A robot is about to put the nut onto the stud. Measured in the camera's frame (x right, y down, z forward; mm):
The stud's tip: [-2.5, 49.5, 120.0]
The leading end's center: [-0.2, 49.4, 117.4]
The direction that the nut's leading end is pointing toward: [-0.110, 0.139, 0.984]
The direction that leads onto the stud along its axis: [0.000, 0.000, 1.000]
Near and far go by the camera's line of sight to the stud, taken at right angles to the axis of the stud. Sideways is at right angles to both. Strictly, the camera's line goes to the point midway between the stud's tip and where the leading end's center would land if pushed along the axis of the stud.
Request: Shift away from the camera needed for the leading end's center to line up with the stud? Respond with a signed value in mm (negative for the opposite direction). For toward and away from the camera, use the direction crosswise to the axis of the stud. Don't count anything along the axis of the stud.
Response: 0.1
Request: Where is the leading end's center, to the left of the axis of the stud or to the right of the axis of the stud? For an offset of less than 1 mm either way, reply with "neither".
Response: Right
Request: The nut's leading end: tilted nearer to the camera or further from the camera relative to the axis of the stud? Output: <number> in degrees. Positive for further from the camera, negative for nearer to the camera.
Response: 8
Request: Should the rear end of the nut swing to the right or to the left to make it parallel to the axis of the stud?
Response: Left
